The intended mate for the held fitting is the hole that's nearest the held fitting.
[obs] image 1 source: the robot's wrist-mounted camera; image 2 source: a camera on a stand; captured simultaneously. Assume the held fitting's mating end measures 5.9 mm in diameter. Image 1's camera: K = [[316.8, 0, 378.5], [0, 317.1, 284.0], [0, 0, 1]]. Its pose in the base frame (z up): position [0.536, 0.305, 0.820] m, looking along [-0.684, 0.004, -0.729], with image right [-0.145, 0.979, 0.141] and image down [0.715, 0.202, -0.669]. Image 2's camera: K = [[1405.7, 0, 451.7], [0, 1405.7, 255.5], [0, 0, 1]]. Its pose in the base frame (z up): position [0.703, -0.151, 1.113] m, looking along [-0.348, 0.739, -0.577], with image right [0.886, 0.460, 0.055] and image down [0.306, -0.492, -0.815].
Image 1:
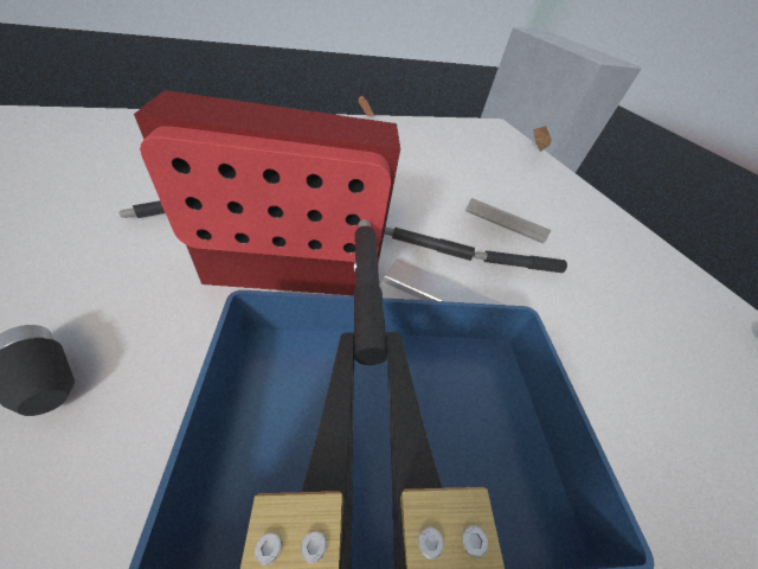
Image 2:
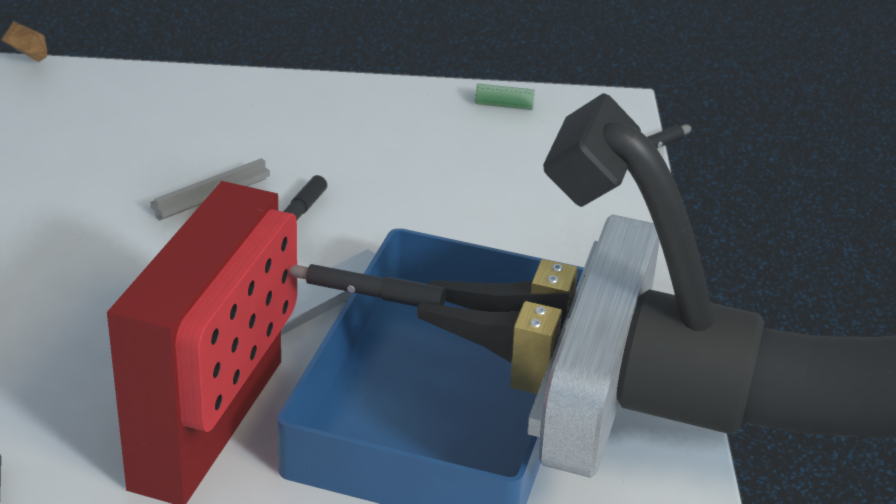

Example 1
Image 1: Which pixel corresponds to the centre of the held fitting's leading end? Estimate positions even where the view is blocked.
(364, 222)
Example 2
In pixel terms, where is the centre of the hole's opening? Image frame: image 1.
(352, 220)
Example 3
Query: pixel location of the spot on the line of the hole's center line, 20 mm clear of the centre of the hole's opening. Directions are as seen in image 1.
(351, 247)
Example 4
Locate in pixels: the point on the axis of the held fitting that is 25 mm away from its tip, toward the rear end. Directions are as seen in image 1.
(366, 256)
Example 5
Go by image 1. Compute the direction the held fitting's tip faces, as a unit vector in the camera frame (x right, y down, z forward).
[-0.06, -0.73, 0.69]
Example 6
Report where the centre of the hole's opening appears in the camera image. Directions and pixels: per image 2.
(284, 276)
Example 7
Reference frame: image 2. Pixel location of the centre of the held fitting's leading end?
(290, 270)
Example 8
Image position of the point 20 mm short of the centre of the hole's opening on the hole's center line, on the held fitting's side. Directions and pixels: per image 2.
(325, 285)
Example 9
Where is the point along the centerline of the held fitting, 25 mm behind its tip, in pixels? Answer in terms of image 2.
(341, 280)
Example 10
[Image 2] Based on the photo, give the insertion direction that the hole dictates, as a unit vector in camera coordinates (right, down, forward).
[-0.95, -0.22, 0.22]
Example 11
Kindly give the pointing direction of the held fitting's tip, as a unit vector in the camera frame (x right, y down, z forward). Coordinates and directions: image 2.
[-0.96, -0.18, 0.20]
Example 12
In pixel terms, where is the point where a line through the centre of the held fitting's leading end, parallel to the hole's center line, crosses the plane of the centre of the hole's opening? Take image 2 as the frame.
(289, 269)
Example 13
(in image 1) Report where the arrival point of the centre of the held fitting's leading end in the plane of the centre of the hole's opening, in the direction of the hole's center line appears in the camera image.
(364, 221)
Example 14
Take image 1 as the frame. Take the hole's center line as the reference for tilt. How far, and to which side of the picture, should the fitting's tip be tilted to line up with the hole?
2° to the right
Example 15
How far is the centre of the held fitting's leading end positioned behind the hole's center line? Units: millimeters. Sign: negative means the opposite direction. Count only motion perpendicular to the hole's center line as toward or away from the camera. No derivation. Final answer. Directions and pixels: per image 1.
+0.5
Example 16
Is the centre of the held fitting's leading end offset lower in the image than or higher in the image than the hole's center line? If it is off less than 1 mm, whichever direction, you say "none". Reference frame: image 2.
Higher
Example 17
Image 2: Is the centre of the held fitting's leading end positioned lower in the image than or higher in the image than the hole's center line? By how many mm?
3.4 mm higher
